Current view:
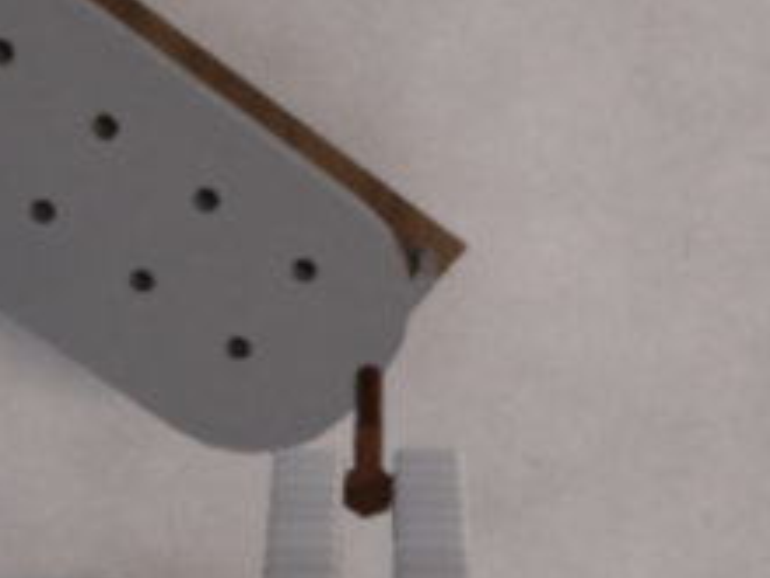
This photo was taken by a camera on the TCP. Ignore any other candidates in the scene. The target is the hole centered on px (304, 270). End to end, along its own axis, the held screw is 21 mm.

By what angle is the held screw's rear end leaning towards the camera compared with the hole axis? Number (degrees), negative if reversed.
-5
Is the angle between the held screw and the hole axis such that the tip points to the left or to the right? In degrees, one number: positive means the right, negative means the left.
-6
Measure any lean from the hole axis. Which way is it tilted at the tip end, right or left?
left
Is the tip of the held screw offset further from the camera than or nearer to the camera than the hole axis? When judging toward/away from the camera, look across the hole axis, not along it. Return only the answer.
Nearer
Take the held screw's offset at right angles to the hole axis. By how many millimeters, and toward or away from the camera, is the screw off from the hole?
8.2 mm toward the camera.
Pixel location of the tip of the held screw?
(369, 374)
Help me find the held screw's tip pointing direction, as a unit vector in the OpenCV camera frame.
[-0.02, -0.51, 0.86]
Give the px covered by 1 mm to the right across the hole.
7.6
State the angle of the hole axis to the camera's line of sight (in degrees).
26
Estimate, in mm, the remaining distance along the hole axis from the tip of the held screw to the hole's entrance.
37.7 mm
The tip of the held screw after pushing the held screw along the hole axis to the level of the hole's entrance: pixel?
(393, 232)
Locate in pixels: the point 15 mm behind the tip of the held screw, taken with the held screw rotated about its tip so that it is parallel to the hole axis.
(356, 448)
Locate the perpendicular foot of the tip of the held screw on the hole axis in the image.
(262, 417)
